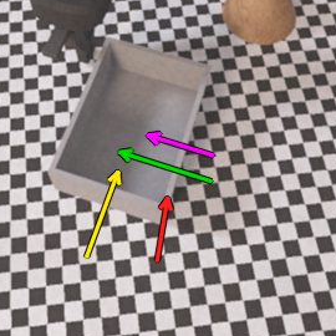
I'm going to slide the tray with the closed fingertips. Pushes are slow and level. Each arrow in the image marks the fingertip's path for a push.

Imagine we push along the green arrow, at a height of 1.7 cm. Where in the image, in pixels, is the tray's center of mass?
(133, 130)

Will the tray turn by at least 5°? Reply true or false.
true
